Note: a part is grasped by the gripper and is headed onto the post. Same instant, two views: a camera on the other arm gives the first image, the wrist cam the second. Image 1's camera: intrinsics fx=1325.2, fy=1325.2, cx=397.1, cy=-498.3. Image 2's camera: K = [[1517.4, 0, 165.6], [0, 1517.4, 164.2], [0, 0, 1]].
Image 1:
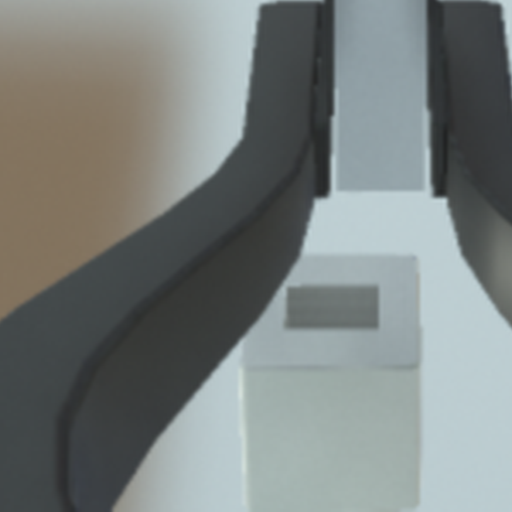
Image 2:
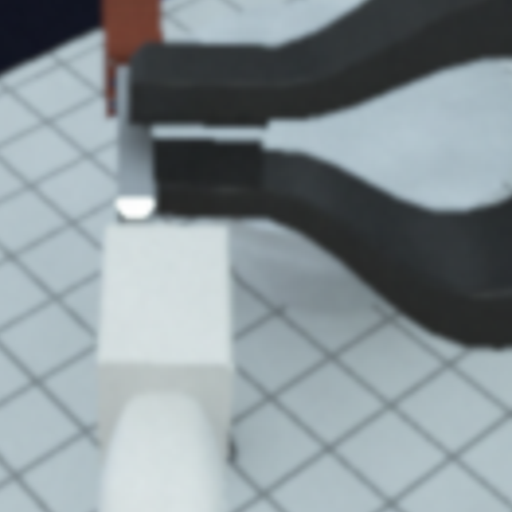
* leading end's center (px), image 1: [332, 307]
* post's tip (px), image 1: [380, 183]
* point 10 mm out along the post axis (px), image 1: [380, 265]
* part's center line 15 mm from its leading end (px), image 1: [334, 419]
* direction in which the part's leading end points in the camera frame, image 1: [0.00, -0.95, -0.30]
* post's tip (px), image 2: [135, 233]
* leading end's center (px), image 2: [166, 280]
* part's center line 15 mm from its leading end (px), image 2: [164, 389]
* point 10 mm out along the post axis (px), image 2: [135, 298]
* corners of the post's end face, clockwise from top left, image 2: [125, 214], [144, 214], [144, 253], [126, 253]
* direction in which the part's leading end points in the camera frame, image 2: [0.01, -0.69, 0.73]
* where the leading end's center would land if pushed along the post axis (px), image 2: [164, 204]
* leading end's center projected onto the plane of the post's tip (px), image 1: [330, 210]
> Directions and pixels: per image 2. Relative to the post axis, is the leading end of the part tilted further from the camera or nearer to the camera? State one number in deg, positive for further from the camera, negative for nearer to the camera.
0
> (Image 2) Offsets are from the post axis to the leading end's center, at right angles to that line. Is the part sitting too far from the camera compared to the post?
No
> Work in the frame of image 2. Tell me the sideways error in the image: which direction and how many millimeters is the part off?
Right, 3.5 mm
